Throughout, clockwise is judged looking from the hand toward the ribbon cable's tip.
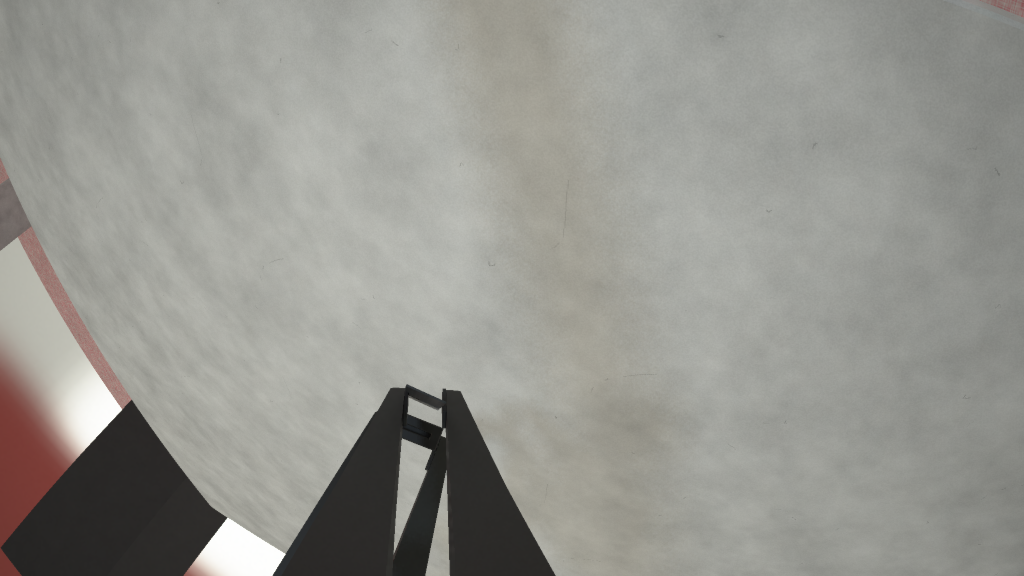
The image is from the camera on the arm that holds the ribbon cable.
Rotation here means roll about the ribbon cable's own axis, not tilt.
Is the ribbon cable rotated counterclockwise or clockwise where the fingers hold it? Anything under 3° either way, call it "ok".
Clockwise
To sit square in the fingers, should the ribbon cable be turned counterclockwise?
Yes
